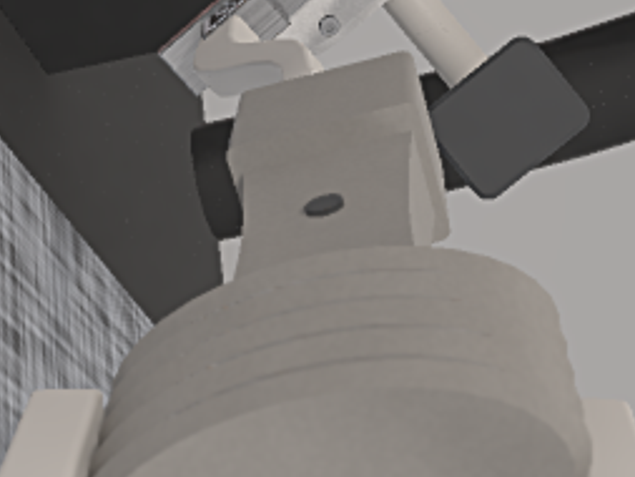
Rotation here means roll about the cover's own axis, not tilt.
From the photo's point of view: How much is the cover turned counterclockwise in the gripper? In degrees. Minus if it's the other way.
+16.2
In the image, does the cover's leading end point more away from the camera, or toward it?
away
